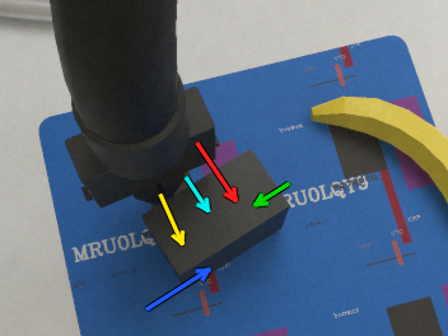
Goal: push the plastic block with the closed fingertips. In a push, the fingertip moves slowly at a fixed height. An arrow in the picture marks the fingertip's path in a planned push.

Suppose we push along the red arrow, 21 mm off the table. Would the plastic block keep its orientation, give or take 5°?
No
